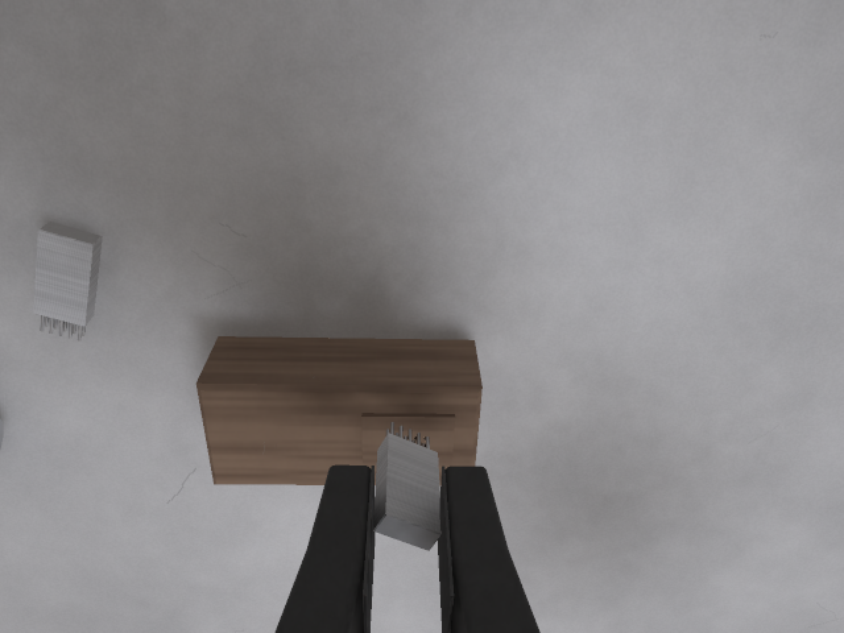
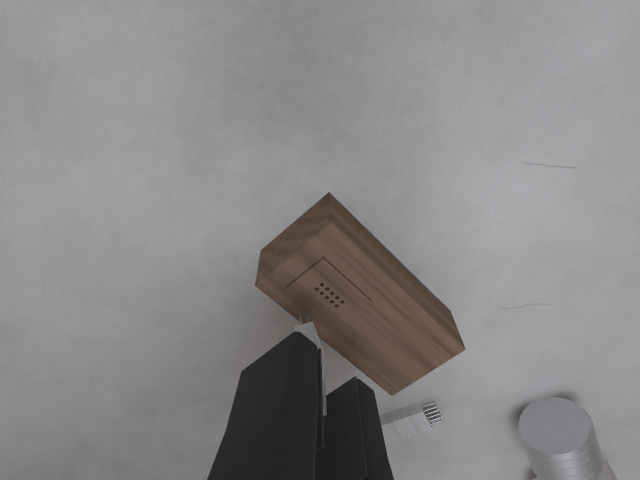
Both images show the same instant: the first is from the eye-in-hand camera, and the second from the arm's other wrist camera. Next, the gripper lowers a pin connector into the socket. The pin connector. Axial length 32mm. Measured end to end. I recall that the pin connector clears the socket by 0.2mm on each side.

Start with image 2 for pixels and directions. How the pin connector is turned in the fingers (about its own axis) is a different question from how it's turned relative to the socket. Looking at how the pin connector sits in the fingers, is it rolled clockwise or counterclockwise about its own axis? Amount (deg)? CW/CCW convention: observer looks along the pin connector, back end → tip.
27 degrees clockwise
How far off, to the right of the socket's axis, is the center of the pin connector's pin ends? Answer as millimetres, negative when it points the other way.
-7.0
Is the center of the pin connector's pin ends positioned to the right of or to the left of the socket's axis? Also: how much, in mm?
7.0 mm left
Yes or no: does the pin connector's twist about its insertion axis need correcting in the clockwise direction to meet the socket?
No
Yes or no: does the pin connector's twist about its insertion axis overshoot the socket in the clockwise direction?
Yes
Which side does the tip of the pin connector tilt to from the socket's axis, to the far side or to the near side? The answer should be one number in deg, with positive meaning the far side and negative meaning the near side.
0
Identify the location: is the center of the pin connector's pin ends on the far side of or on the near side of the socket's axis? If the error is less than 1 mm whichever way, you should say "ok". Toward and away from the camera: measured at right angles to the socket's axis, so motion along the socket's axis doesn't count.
far side
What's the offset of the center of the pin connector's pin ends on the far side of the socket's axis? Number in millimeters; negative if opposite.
+6.6
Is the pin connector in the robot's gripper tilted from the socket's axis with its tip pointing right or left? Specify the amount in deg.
0 degrees
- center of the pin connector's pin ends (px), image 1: (407, 434)
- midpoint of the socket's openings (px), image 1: (408, 442)
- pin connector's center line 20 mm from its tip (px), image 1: (407, 490)
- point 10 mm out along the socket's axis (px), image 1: (408, 467)
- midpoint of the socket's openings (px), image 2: (329, 295)
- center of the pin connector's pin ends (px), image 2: (309, 326)
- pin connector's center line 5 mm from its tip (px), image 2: (309, 336)
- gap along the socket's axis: 8.1 mm
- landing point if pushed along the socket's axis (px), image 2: (309, 311)
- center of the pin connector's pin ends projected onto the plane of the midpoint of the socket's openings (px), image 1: (407, 414)
